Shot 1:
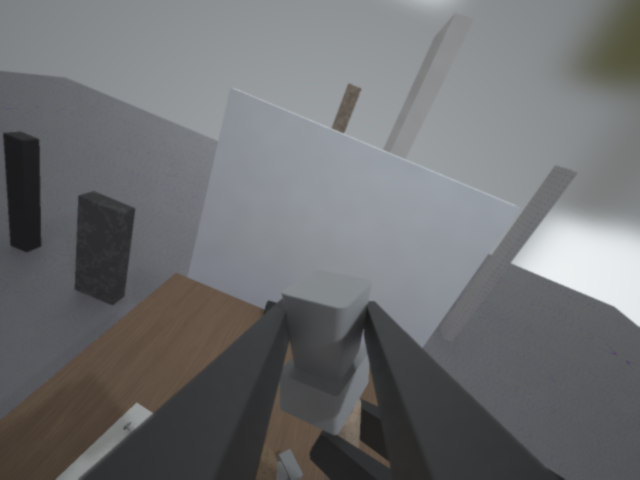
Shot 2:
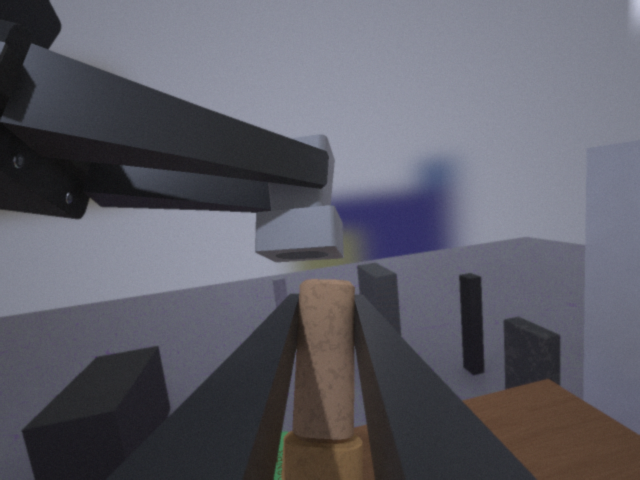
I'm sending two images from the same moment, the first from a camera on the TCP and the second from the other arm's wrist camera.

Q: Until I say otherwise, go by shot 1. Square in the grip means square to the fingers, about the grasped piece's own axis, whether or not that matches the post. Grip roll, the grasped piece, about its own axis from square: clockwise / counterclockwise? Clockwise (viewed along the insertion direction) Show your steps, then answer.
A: Across its leading end, its midline runs from [300, 383] to [355, 406]
Square in the fingers, that would run from [295, 393] to [357, 395]
So it's rolled about 27° clockwise
=> Clockwise
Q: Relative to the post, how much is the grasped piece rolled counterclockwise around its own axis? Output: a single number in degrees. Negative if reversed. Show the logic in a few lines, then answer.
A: Across its leading end, its midline runs from [300, 383] to [355, 406]
Matched to the post, that would run from [298, 386] to [356, 402]
So it's rolled about 9° clockwise
=> -9
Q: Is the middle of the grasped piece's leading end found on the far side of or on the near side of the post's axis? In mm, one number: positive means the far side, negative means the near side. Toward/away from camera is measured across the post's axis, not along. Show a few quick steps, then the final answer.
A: Shot 1: leading end at [326, 394], post at [343, 403]
Shot 2: leading end at [301, 255], post at [327, 281]
Let g be the gap along the axis, d the offset away from shot 1's camera, and s the offset to the right in shot 1
s ≈ -7.7 mm
In shot 1 it looks 2.9 mm out along the axis: 0.78 g + 0.62 d + 0.02 s = 2.9
In shot 2 it looks -11.6 mm across the axis (right is positive): 0.97 d + 0.25 s = -11.6
Solving: g = 11.8 mm, d = -10.0 mm
=> -10.0
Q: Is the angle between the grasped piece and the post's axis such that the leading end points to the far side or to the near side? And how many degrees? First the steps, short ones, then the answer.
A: Leading end at [326, 394]
50 mm back along its center line: [328, 287]
If it were straight, that would be at [328, 284]
The difference has a component of 2.5 px to the near side
At about 0.84 px/mm, that's 2.5 / 0.84 = 3.0 mm
Its rear end leans asin(3.0 / 50) = 3° that way, so its leading end points to the far side
=> Far side, 3 degrees
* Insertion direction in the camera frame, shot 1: [-0.01, 0.98, 0.18]
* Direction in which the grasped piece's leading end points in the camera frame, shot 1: [-0.01, 0.97, 0.24]
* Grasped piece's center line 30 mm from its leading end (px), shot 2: [301, 192]
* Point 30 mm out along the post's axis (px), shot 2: [329, 213]
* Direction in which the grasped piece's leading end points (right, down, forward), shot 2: [0.02, 0.97, -0.25]
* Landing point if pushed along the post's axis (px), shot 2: [300, 281]
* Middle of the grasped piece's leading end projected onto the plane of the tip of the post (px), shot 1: [325, 418]
